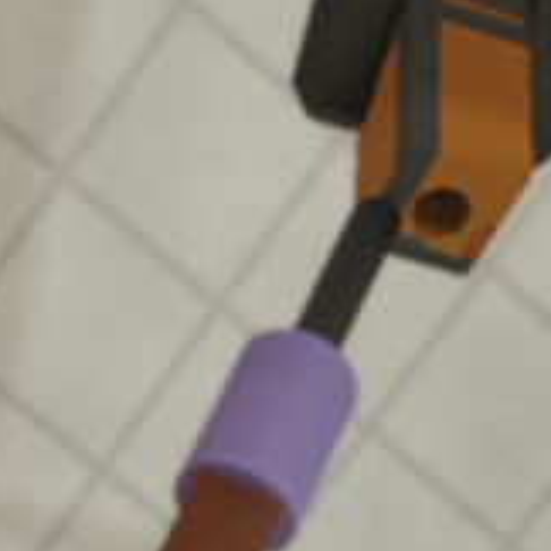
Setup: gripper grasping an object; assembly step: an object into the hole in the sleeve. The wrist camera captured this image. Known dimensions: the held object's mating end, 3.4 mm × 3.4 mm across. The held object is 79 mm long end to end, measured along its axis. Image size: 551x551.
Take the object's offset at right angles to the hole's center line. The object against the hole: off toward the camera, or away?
toward the camera
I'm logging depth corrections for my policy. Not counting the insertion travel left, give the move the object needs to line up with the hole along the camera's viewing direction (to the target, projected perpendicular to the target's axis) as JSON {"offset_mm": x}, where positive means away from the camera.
{"offset_mm": 1.7}
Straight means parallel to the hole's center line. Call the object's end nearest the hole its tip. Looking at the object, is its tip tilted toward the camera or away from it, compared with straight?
toward
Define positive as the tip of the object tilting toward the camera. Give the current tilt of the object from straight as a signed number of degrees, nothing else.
3.3
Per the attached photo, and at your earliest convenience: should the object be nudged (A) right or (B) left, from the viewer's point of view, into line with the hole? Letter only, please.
A
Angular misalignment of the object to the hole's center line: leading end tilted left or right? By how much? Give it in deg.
right, 19.9°
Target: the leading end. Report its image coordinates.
(377, 216)
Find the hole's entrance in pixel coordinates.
(439, 213)
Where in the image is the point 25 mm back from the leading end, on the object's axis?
(229, 519)
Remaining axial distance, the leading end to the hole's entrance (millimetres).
1.8 mm
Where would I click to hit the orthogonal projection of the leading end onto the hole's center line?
(439, 232)
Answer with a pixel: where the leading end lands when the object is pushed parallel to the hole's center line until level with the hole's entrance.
(377, 198)
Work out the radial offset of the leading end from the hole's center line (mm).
4.4 mm
